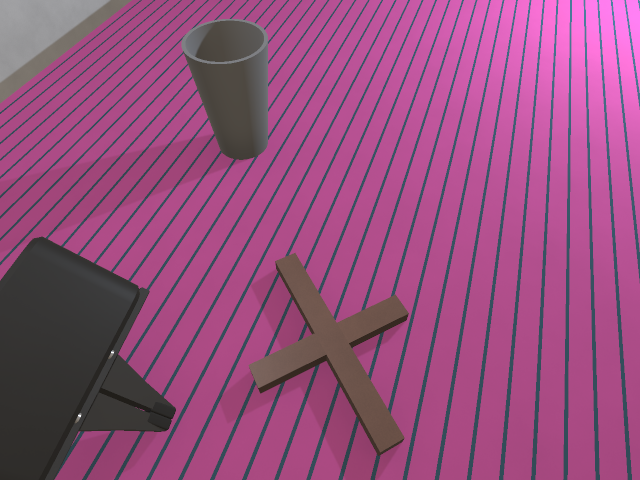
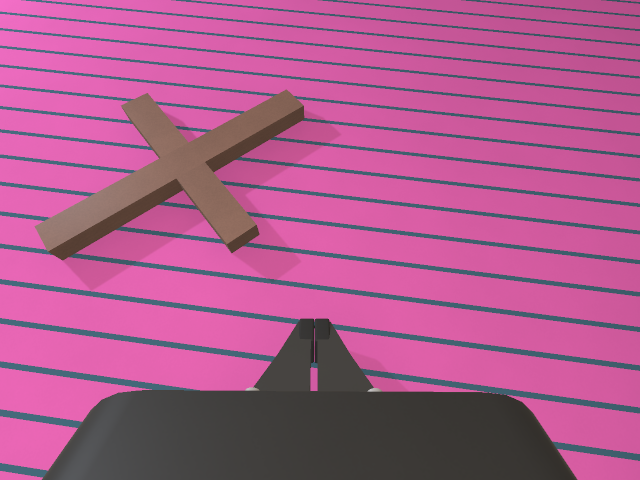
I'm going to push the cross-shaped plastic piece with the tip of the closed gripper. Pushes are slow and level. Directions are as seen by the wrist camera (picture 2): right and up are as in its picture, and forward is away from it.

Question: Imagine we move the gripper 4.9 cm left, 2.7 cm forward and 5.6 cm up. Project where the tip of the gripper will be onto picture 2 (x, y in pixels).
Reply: [217, 203]

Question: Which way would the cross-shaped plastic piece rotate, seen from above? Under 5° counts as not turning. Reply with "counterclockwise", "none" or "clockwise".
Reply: none

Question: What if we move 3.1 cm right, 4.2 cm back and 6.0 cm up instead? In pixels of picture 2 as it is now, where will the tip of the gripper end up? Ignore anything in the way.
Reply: [412, 169]

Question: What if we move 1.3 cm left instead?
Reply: [283, 329]
